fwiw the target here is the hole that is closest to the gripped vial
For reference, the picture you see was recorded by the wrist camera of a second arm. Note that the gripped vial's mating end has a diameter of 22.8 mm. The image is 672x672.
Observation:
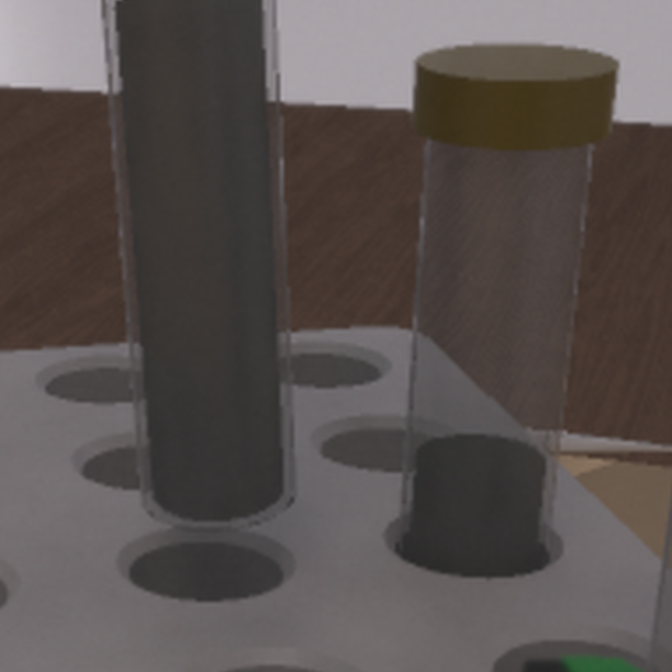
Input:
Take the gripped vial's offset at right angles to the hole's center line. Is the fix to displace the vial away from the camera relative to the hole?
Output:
Yes

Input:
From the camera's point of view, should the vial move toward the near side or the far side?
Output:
Toward the far side.

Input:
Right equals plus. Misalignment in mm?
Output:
1.7 mm

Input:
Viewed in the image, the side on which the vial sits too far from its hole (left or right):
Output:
Right

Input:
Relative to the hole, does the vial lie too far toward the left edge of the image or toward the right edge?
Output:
It lies too far toward the right edge.

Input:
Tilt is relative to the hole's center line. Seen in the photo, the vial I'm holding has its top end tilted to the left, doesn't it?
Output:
Yes

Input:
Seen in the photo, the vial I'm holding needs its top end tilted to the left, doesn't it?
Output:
No

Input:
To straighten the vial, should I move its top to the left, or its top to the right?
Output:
Top to the right
